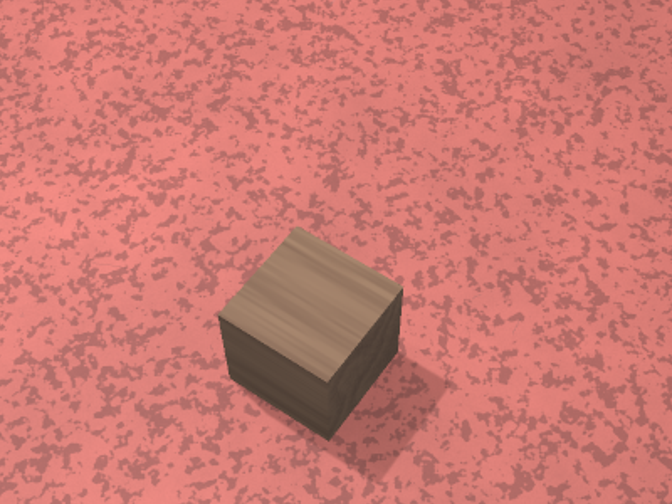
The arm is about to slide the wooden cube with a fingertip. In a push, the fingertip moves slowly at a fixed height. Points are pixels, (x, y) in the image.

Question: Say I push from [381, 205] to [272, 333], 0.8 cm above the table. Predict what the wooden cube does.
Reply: It slides, and turns counterclockwise by about 50° (seen from above).
